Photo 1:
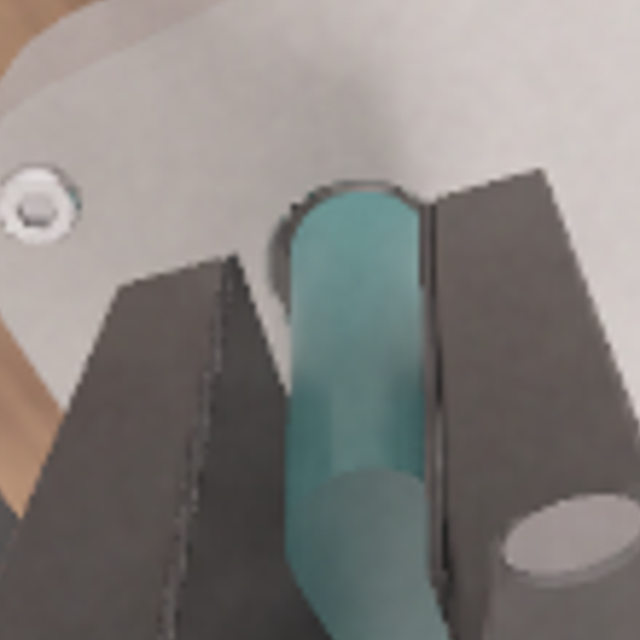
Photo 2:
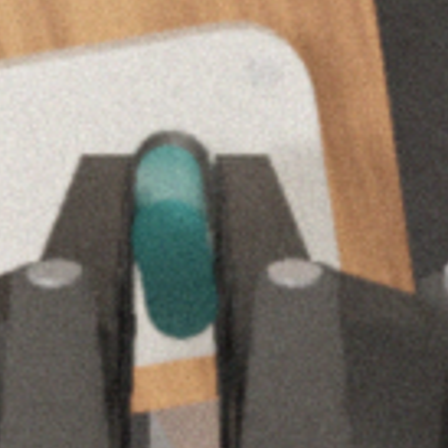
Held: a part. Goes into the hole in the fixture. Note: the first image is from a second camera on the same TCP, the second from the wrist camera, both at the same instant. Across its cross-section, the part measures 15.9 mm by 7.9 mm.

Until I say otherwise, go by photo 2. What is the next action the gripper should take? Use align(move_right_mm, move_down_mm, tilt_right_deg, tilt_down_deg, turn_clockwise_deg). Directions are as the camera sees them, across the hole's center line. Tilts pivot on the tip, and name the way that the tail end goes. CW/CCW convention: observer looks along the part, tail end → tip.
align(0.3, -0.7, 0, 0, 0)
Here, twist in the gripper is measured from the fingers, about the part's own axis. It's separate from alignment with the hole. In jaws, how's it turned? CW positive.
-10°
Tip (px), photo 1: (395, 313)
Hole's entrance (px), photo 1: (392, 324)
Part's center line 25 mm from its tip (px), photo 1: (408, 563)
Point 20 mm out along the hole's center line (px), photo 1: (403, 517)
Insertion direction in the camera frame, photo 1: [-0.06, -0.50, 0.86]
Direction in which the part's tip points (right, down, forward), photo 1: [-0.06, -0.51, 0.86]
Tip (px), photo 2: (174, 206)
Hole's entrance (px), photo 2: (176, 200)
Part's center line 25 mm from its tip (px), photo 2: (174, 260)
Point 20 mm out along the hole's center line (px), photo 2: (177, 242)
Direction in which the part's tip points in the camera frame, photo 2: [0.00, -0.20, 0.98]
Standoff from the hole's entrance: 0.2 mm
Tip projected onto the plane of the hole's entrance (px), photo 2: (174, 206)
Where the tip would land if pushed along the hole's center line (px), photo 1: (394, 311)
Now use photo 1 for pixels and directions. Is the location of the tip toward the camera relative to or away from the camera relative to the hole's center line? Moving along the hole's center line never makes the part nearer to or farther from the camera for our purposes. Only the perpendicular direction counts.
Toward
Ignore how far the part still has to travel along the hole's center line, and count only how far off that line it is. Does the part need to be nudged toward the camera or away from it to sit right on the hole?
Away from it
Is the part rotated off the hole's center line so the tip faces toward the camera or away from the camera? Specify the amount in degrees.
0 degrees
